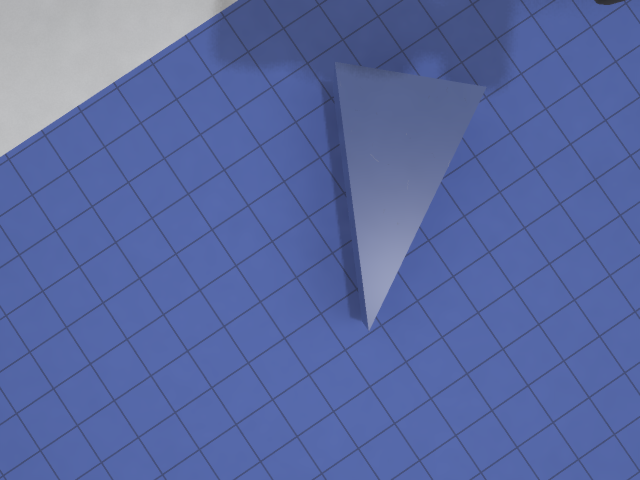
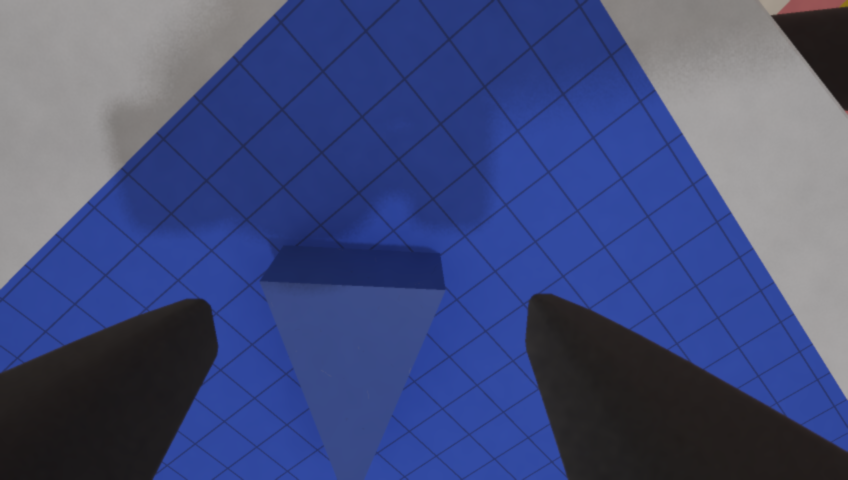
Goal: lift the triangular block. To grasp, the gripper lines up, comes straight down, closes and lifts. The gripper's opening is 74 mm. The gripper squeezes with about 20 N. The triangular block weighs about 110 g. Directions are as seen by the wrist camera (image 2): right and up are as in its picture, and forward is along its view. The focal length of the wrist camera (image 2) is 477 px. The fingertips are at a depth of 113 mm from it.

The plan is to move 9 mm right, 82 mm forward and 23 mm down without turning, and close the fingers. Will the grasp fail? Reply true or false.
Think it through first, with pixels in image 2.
Open fingertips: (323, 347) and (504, 344)
Their height above the table: 18 mm
Way in: a finger hits the triangular block at (311, 384).
Answer: true

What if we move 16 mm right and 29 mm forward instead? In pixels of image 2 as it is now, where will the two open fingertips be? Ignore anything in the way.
(310, 309) and (558, 305)

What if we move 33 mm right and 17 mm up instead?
(355, 256) and (665, 252)

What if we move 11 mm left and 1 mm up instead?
(168, 320) and (481, 315)

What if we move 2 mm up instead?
(214, 318) and (526, 313)

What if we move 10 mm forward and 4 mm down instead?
(232, 336) and (518, 331)

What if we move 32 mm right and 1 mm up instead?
(348, 320) and (658, 316)

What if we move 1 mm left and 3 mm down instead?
(212, 338) and (524, 333)
